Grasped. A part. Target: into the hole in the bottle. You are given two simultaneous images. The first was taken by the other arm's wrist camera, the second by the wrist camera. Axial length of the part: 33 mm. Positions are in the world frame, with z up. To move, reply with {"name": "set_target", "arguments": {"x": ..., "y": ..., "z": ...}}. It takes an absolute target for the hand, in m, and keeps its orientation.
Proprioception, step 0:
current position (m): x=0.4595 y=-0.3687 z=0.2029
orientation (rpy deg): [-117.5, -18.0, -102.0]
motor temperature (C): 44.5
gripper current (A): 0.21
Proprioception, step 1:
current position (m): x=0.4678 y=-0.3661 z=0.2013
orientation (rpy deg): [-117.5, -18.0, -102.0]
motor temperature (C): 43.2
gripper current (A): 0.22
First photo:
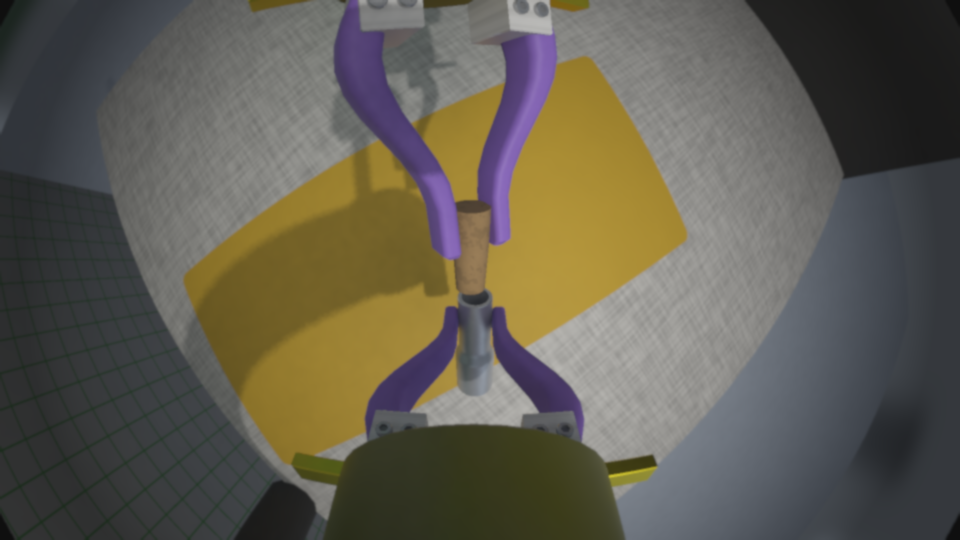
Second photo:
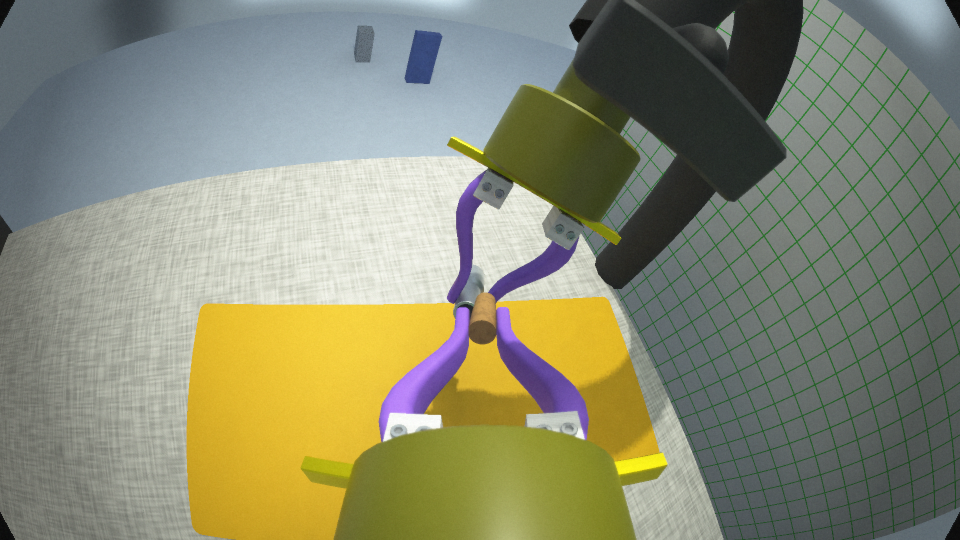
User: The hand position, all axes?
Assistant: x=0.4678 y=-0.3661 z=0.2013
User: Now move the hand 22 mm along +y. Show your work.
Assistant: Now at x=0.4678 y=-0.3661 z=0.2013
Move by x=0.0000 y=0.0220 z=0.0000
x: 0.4678 + 0.0000 = 0.4678
y: -0.3661 + 0.0220 = -0.3441
z: 0.2013 + 0.0000 = 0.2013
Final answer: {"name": "set_target", "arguments": {"x": 0.4678, "y": -0.3441, "z": 0.2013}}
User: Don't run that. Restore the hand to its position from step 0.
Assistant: {"name": "set_target", "arguments": {"x": 0.4595, "y": -0.3687, "z": 0.2029}}
